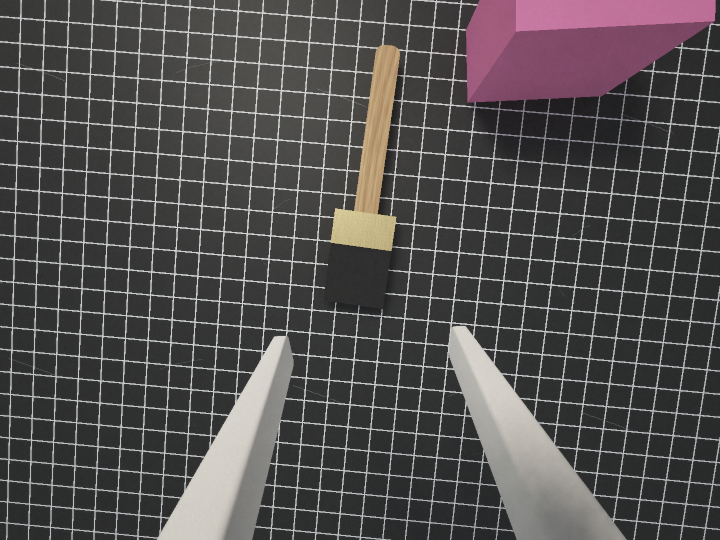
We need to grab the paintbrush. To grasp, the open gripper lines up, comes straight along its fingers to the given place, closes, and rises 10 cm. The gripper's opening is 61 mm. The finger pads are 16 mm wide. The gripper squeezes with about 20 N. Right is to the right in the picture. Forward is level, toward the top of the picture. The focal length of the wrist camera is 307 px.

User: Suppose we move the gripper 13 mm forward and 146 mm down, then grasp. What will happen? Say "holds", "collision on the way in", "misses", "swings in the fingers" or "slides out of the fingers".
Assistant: collision on the way in

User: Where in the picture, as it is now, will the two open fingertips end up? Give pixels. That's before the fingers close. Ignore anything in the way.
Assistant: [332, 280] and [403, 276]
